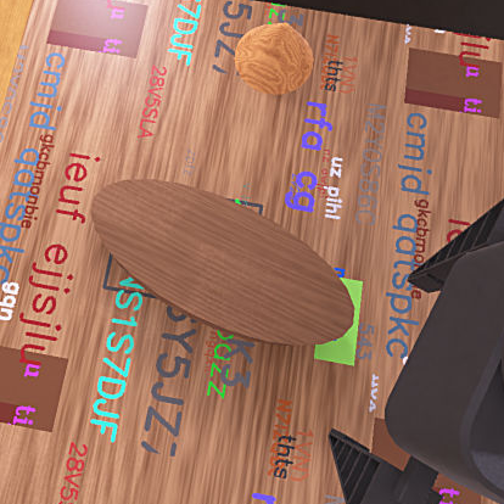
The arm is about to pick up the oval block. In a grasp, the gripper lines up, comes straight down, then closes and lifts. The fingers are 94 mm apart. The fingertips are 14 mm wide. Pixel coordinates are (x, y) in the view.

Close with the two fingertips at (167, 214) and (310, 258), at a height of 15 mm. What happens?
A finger hits the oval block on the way in.
